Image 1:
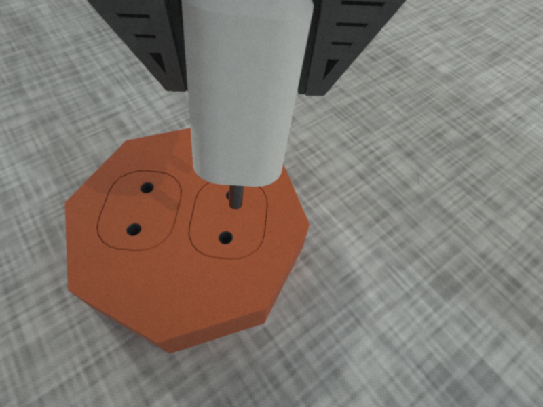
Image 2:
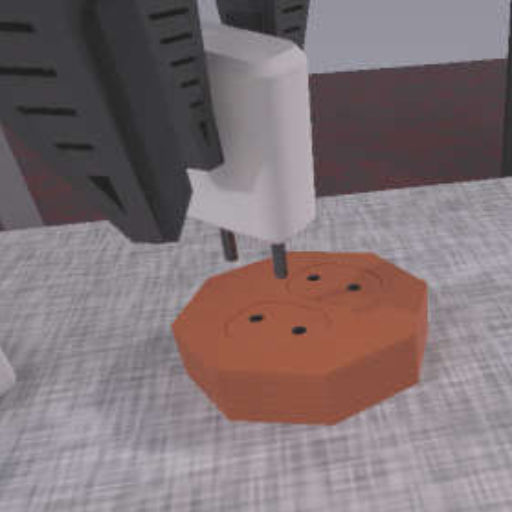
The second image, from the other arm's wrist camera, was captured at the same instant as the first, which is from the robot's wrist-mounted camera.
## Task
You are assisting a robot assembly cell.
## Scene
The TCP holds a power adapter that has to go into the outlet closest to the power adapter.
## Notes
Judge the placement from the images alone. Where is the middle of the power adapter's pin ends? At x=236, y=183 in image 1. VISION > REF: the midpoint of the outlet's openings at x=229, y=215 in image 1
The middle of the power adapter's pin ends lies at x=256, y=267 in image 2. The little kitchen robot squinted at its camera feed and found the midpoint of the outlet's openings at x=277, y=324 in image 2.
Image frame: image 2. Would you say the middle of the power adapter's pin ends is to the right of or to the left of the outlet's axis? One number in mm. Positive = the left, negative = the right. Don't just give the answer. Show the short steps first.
Lower end at x=256, y=267, outlet at x=277, y=324
Gap along the axis ≈ 23.0 mm
Pushed straight in, it lands at x=269, y=329
Its miss has a component of 8.3 px to the left
Scale that way ≈ 2.91 px/mm
Offset = 8.3 / 2.91 = 2.9 mm
So: +2.9
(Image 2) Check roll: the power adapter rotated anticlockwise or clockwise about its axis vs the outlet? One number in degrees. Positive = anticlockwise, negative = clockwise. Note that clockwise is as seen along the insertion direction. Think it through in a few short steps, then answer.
Across its lower end, its midline runs from x=226, y=257 to x=287, y=277
Matched to the outlet, that would run from x=228, y=255 to x=285, y=279
So it's rolled about 5° anticlockwise
So: +5
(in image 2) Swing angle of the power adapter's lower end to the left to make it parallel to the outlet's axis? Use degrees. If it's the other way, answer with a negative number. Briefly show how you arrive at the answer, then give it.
Lower end at x=256, y=267
50 mm back along its center line: x=232, y=101
If it were straight, that would be at x=218, y=94
The difference has a component of 12.4 px to the right
At about 3.84 px/mm, that's 12.4 / 3.84 = 3.2 mm
Its rear end leans asin(3.2 / 50) = 4° that way, so its lower end points to the left
So: -4
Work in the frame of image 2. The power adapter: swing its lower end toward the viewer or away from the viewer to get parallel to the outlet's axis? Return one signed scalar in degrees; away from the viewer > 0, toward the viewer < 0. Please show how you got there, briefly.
If it were straight, the power adapter would be seen about 66° from end-on
It's seen about 57° from end-on
Its rear end leans 66 - 57 = 9° toward the viewer, so its lower end points away from the viewer
So: -9
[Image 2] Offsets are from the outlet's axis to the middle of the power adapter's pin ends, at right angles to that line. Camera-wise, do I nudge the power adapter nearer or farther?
farther
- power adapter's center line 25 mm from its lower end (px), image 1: x=240, y=122
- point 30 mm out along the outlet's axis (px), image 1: x=224, y=168
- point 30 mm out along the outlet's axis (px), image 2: x=260, y=242
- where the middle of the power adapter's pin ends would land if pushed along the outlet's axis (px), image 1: x=239, y=217
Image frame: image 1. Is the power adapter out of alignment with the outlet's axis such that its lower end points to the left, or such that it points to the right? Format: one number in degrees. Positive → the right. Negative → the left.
-5
